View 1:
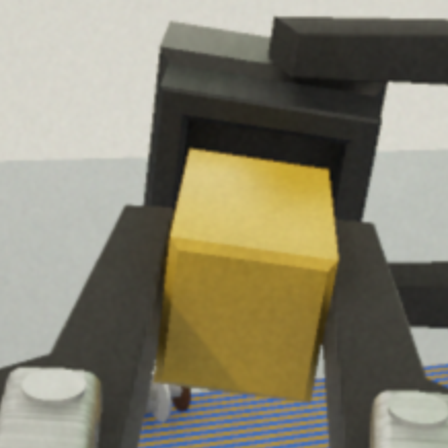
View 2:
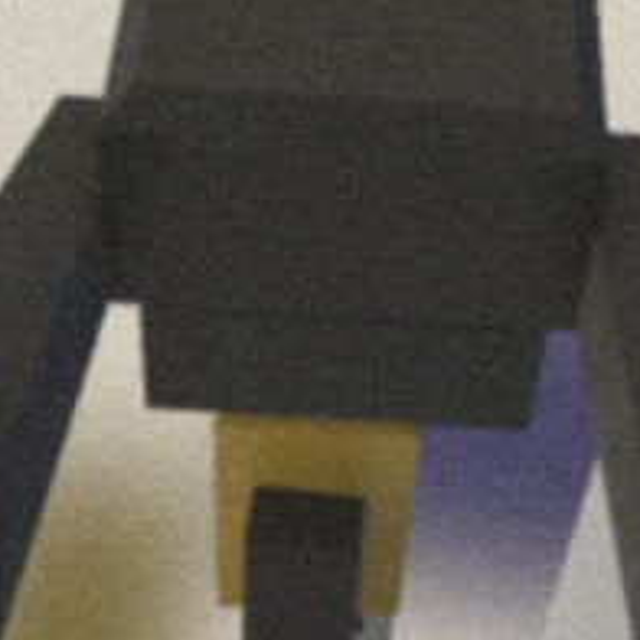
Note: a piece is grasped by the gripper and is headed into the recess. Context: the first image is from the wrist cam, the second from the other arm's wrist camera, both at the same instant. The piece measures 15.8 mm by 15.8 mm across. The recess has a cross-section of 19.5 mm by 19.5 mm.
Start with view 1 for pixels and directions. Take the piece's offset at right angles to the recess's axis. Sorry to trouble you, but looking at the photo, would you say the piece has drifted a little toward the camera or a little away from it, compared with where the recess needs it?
toward

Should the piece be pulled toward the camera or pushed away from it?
pushed

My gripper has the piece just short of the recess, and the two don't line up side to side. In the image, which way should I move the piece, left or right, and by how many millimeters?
Right, 0.7 mm

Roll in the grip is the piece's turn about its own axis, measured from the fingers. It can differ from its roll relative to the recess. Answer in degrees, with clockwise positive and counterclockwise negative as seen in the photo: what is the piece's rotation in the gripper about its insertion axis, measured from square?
+4°

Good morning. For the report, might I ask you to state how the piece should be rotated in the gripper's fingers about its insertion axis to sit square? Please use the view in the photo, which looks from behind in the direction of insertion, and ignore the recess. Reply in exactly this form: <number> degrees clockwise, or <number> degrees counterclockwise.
4 degrees counterclockwise
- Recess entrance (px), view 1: (256, 208)
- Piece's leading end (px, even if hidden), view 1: (250, 221)
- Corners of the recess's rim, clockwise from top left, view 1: (187, 121), (347, 145), (320, 289), (170, 268)
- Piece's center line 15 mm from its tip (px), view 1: (246, 273)
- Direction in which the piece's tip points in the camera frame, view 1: [-0.02, -0.46, 0.89]
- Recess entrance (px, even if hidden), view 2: (347, 281)
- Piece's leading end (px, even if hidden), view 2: (323, 345)
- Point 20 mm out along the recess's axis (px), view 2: (337, 441)
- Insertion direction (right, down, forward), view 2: [0.09, -0.66, -0.74]
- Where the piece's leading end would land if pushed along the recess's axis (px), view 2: (326, 272)
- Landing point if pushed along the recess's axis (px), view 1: (251, 195)

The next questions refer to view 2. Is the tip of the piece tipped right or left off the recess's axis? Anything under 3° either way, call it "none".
none
